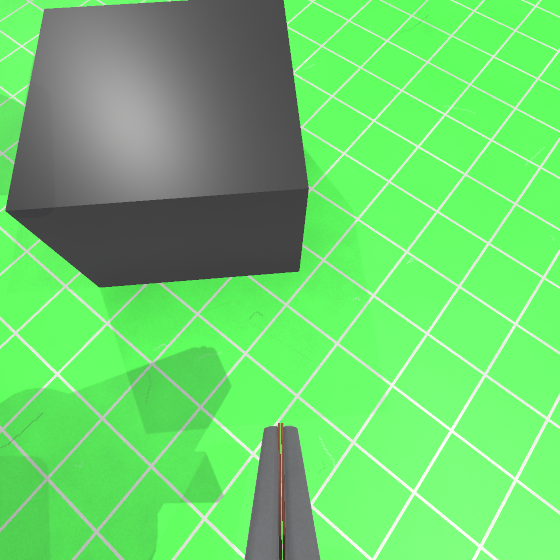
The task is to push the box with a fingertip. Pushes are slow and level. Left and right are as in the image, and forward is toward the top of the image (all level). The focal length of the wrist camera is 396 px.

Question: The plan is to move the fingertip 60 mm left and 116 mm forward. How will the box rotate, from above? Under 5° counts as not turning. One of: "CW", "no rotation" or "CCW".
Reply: CW

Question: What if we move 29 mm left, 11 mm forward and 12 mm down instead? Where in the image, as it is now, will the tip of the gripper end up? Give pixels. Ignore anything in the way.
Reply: [198, 404]

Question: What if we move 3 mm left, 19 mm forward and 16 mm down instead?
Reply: [272, 382]

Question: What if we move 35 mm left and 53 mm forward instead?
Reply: [186, 281]

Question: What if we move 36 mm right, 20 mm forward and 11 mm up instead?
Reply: [397, 368]
